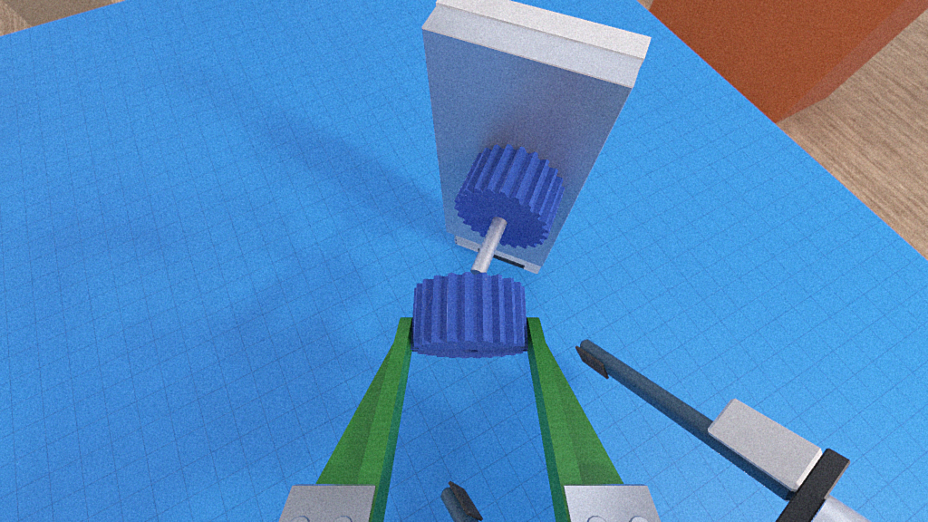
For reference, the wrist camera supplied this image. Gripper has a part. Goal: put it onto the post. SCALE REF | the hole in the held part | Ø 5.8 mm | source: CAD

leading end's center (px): (469, 291)
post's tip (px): (477, 273)
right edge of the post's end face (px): (484, 276)
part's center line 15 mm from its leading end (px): (469, 334)
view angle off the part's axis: 72°
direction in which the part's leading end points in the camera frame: [0.00, -0.93, 0.37]
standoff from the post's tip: 7.6 mm
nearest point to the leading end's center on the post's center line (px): (469, 292)
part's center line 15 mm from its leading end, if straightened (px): (452, 331)

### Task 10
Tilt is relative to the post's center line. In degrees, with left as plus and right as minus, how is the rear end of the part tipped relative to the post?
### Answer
-22°

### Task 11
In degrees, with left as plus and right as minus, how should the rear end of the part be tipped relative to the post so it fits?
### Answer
+22°

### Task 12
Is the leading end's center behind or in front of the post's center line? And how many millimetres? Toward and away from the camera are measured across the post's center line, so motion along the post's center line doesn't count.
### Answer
1.3 mm in front
